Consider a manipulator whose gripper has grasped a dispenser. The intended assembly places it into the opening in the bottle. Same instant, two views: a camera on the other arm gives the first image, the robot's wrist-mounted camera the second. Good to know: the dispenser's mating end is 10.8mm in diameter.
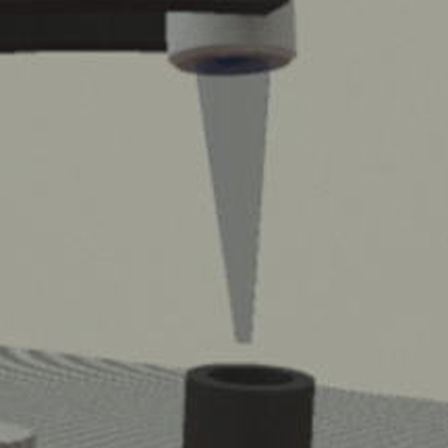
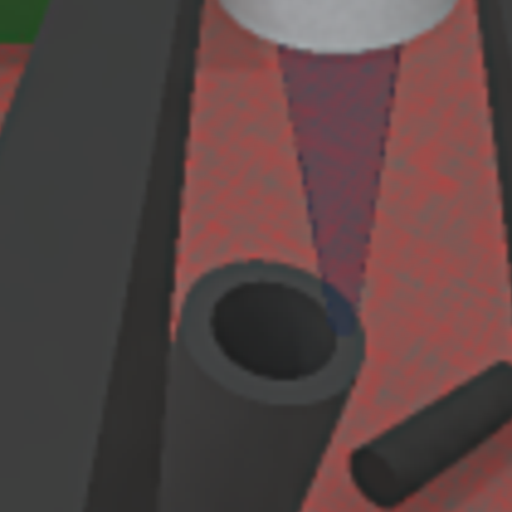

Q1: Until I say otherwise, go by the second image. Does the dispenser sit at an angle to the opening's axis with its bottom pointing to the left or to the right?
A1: right

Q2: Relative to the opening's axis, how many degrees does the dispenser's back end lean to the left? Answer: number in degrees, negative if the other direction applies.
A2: 14

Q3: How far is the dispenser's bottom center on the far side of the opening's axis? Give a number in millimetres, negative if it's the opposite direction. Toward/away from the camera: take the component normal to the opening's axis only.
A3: -2.1

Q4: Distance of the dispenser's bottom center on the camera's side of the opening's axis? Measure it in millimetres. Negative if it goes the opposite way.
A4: 2.1

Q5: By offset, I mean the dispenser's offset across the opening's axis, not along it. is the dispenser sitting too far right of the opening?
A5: yes

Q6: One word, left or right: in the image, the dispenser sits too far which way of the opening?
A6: right
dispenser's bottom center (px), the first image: (243, 342)
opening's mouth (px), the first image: (250, 376)
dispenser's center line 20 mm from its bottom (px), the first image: (238, 195)
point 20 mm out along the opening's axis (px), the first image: (257, 232)
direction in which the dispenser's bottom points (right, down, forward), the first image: [0.04, 0.96, -0.26]
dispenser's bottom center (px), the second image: (343, 328)
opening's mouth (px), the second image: (274, 329)
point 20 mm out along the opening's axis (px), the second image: (323, 184)
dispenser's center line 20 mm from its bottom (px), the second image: (341, 169)
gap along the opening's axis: 5.8 mm
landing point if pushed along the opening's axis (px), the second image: (328, 366)
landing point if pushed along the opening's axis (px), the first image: (241, 385)
